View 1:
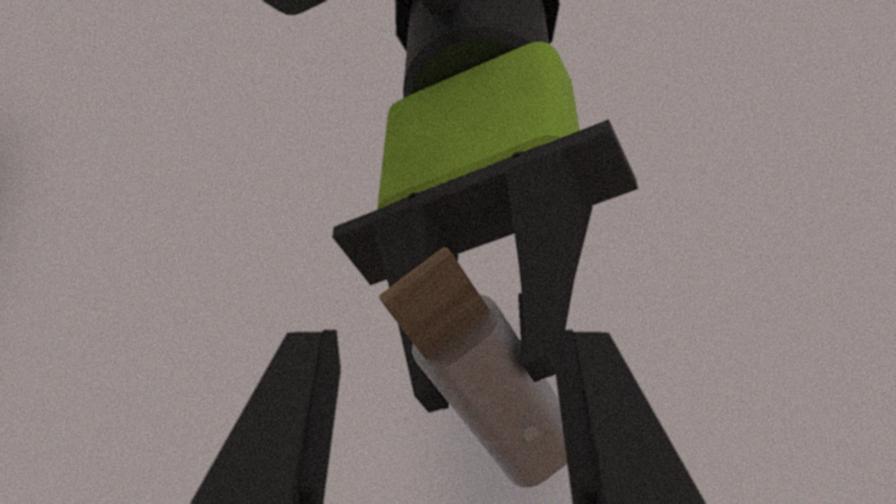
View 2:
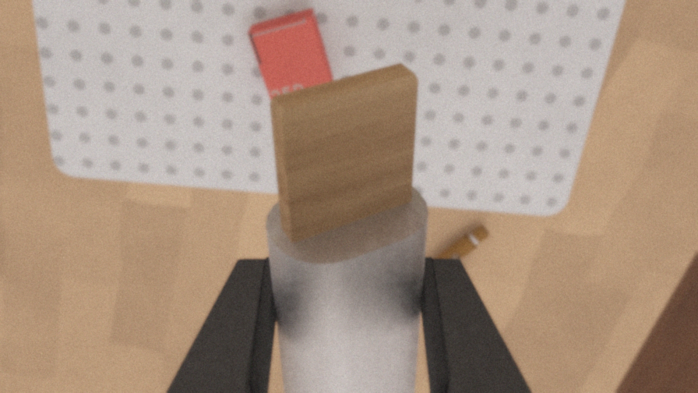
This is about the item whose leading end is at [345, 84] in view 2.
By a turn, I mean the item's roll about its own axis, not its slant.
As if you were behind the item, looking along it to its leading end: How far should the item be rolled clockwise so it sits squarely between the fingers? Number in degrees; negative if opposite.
-28
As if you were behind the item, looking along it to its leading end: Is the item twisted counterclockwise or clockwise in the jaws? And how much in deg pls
Clockwise, 28°
